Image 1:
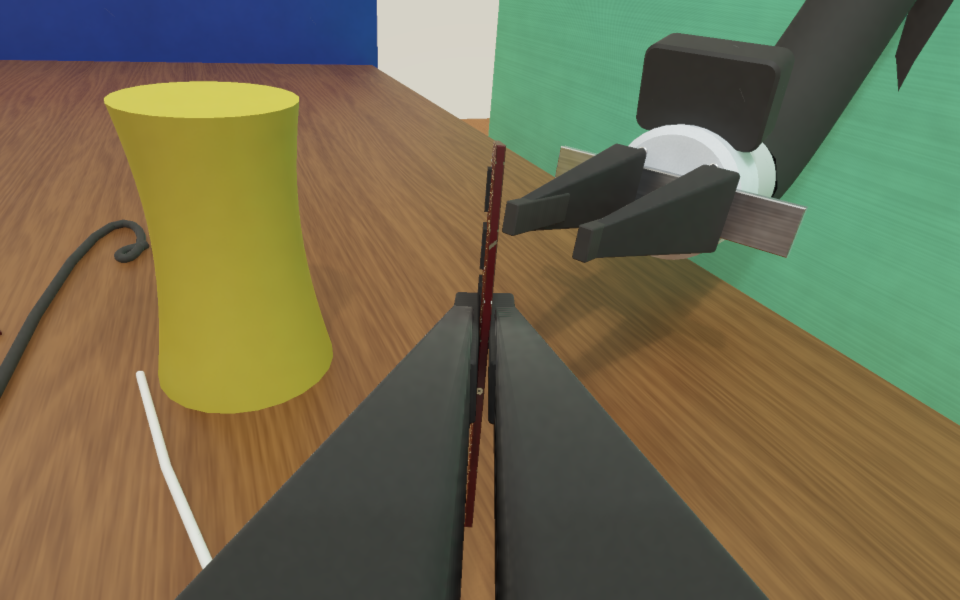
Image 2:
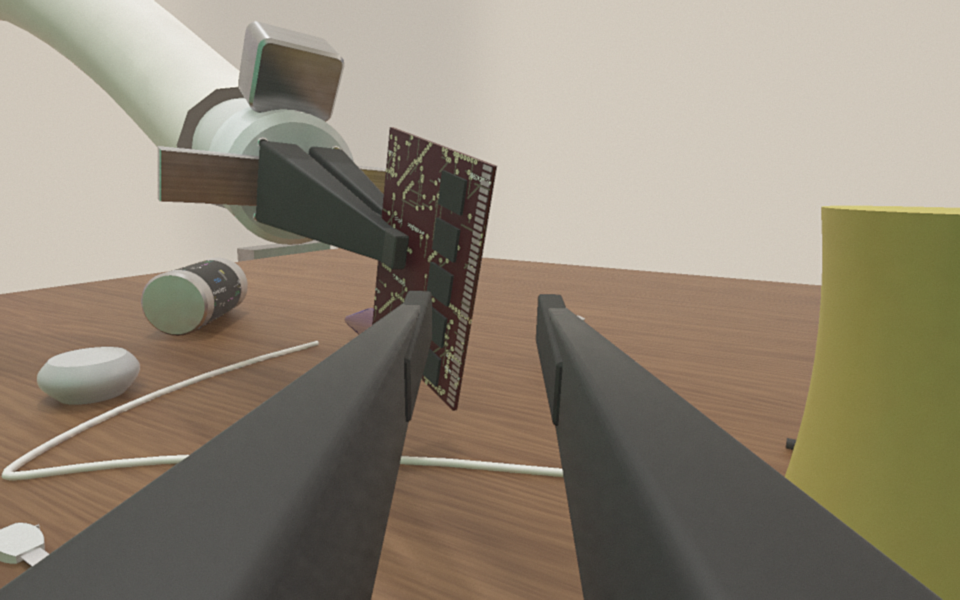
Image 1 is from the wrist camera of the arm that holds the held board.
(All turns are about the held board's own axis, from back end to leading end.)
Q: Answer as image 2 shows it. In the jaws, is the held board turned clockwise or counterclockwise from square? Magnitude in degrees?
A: Counterclockwise, 3°

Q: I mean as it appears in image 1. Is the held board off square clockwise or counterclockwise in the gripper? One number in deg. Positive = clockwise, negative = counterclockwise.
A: 3

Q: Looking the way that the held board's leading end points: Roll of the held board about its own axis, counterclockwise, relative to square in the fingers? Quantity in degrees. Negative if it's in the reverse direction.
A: -3
